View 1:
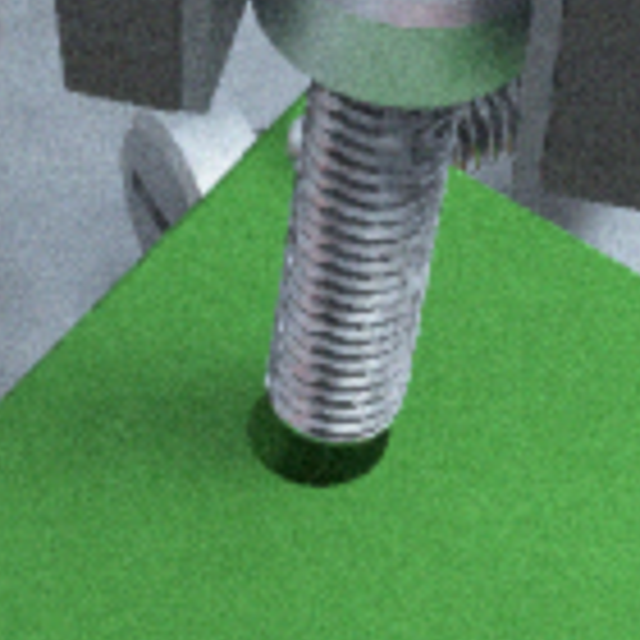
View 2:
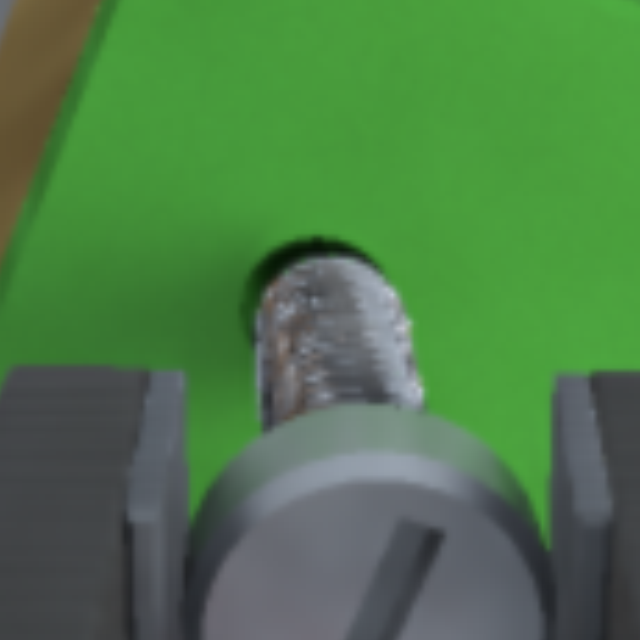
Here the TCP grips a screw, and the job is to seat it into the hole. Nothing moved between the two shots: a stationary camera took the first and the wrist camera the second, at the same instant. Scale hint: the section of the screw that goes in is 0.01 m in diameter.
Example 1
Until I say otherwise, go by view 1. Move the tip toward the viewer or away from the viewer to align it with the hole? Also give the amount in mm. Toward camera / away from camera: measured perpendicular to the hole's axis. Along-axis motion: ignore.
0 mm
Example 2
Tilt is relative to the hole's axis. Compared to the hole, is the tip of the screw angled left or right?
Left.
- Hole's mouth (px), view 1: (318, 429)
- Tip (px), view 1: (334, 391)
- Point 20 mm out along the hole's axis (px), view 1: (331, 228)
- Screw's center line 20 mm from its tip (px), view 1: (368, 187)
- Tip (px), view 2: (330, 326)
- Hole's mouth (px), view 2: (317, 310)
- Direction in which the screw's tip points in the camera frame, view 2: [-0.08, -0.36, 0.93]
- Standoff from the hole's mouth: 4 mm
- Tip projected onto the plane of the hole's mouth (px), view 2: (331, 305)
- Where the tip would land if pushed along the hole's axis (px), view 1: (332, 428)
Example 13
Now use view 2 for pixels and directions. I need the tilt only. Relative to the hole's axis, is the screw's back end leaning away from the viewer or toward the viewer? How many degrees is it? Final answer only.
1° toward
